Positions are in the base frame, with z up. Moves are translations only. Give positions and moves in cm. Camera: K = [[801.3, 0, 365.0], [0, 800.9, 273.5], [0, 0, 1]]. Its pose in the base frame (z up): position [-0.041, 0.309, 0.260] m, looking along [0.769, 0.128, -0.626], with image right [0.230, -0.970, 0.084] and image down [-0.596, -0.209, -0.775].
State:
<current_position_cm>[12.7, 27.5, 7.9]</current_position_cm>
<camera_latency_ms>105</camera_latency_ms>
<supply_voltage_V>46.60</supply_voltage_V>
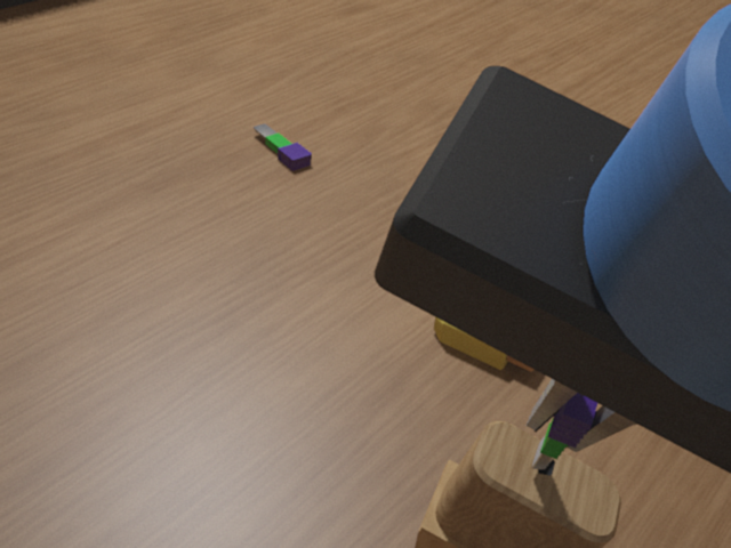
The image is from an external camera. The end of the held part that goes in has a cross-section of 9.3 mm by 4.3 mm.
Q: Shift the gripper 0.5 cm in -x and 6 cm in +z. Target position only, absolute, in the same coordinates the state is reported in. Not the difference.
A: [12.2, 27.5, 13.9]
